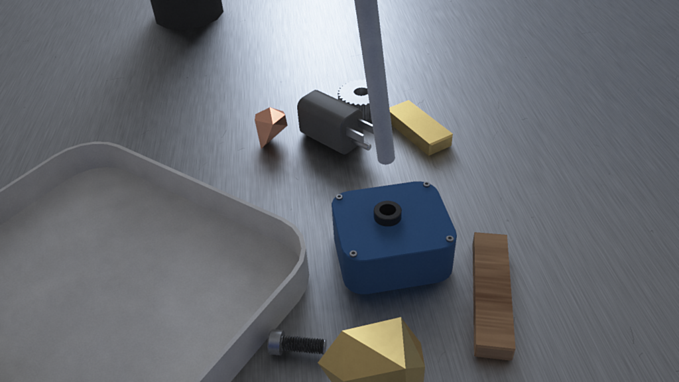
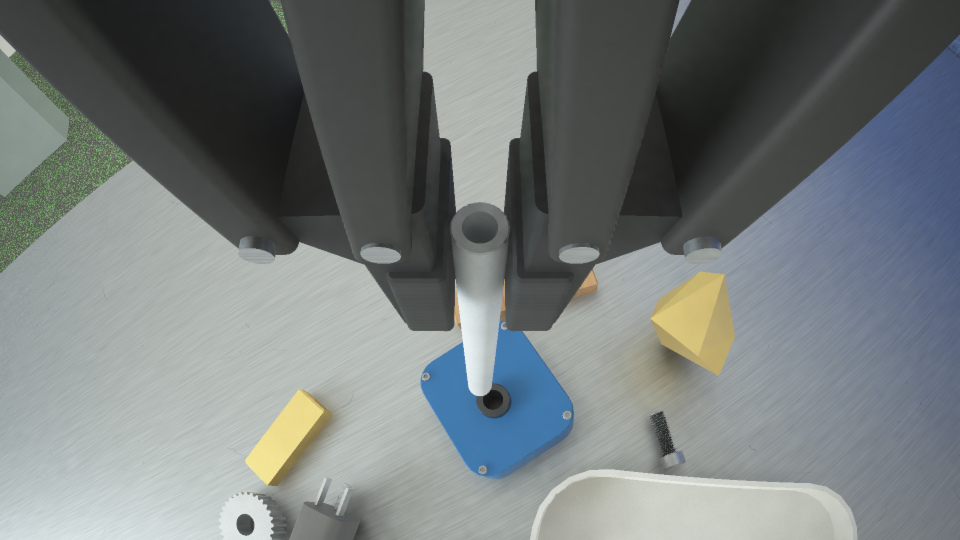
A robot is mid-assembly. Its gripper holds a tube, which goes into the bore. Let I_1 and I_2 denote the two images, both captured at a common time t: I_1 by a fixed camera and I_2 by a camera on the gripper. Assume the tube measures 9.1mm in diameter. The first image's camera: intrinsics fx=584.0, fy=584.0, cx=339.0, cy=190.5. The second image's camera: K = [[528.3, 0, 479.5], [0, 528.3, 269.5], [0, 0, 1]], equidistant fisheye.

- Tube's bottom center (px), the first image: [386, 158]
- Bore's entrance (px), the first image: [387, 209]
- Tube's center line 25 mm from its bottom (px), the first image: [381, 122]
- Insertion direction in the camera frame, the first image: [0.04, 0.75, 0.67]
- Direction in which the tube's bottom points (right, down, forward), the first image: [0.15, 0.64, 0.75]
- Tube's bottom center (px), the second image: [480, 384]
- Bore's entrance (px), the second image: [492, 399]
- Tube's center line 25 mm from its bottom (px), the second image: [480, 371]
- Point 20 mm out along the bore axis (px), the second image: [486, 390]
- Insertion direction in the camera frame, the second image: [0.17, 0.42, 0.89]
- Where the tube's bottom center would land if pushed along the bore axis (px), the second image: [493, 402]
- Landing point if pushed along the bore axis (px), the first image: [385, 209]

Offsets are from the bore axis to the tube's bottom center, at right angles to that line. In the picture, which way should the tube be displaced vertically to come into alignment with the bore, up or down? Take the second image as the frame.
Up

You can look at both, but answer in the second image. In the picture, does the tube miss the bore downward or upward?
It misses downward in the picture.

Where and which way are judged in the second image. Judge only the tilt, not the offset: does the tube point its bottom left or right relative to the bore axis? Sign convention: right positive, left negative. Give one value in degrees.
-10

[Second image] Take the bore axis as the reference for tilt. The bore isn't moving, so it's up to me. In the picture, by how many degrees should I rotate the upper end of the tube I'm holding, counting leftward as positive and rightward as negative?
10°

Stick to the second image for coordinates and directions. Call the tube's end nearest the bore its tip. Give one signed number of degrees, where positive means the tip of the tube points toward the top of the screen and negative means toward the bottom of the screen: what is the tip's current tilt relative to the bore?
3

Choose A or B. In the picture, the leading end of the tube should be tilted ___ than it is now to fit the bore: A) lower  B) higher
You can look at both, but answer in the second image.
A
